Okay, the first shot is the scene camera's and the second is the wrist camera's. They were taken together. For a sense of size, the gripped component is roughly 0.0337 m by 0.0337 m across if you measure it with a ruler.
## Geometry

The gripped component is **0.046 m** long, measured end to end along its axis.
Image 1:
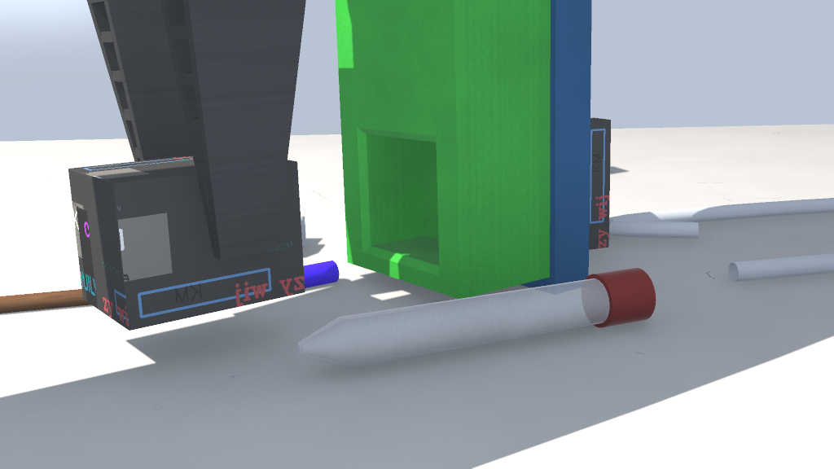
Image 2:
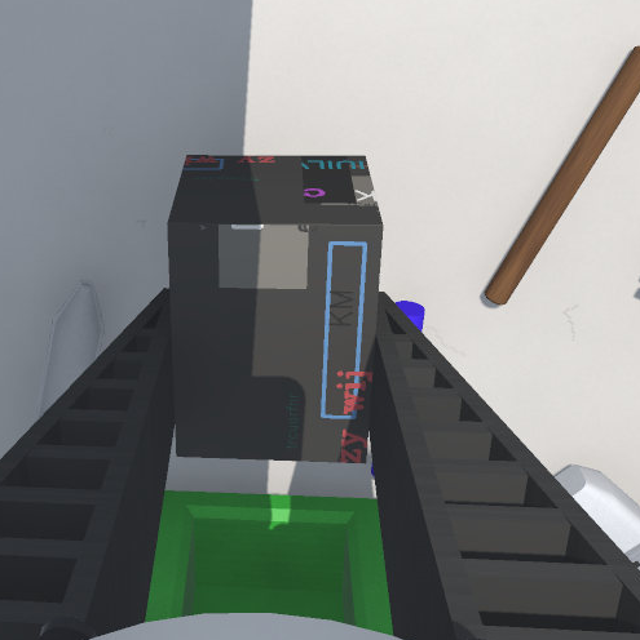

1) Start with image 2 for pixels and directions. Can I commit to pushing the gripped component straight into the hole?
Yes. It's lined up and straight, so guide it straight in.
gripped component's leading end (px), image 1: [270, 218]
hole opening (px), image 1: [396, 198]
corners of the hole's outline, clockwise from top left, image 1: [360, 134], [431, 143], [434, 267], [365, 247]
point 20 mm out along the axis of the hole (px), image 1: [338, 207]
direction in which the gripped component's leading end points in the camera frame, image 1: [0.80, -0.15, 0.58]
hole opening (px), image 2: [268, 569]
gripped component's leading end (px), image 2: [271, 407]
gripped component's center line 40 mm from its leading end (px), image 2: [274, 217]
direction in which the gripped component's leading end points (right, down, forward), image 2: [0.03, 0.90, 0.44]
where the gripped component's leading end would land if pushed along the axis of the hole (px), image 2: [268, 568]
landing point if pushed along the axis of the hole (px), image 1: [396, 198]
